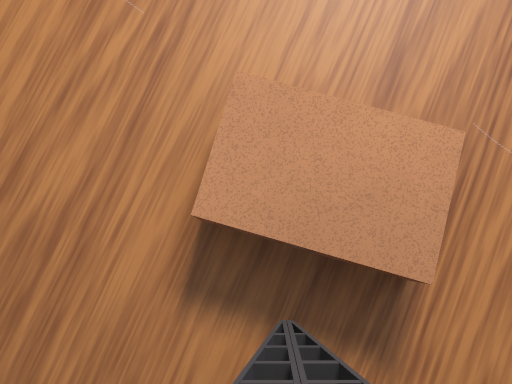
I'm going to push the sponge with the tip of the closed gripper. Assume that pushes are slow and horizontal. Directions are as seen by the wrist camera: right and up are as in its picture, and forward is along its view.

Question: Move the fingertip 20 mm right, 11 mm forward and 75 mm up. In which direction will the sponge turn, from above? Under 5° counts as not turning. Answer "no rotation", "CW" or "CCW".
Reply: no rotation

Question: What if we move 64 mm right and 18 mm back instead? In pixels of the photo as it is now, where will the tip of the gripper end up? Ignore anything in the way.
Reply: (474, 355)

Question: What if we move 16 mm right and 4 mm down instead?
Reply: (327, 345)

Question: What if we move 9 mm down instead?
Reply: (286, 357)

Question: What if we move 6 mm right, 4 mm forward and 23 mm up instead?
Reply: (301, 275)
